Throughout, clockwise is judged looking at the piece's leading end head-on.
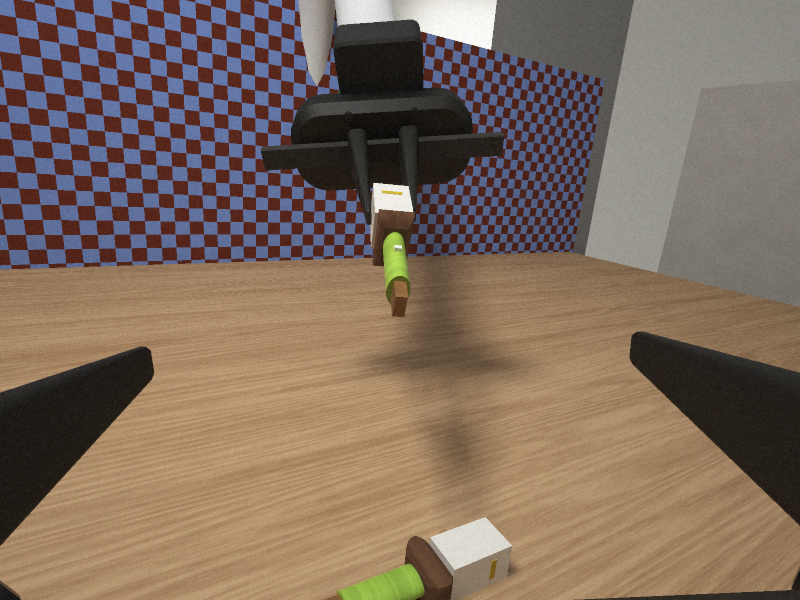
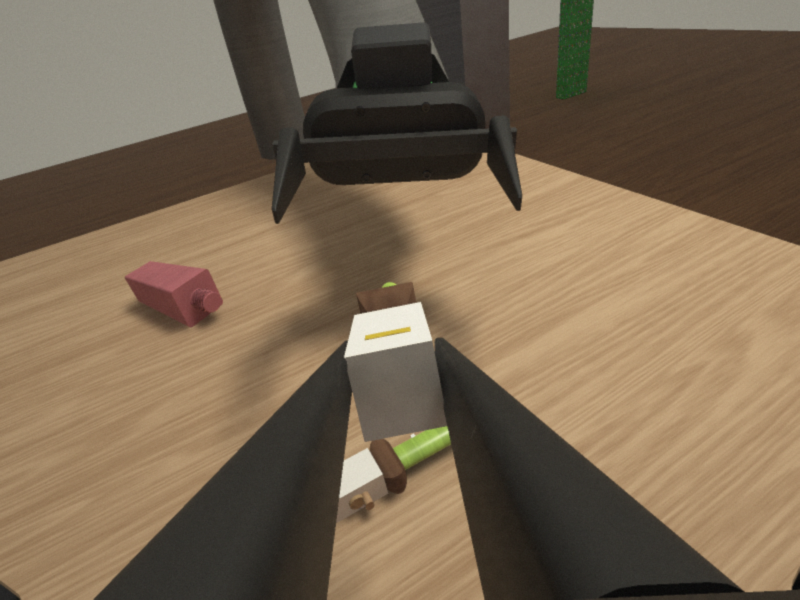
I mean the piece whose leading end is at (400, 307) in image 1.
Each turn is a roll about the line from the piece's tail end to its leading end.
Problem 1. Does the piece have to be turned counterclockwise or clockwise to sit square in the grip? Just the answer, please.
Counterclockwise

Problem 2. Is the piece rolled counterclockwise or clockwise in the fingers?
Clockwise

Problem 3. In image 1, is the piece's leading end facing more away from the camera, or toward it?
Toward
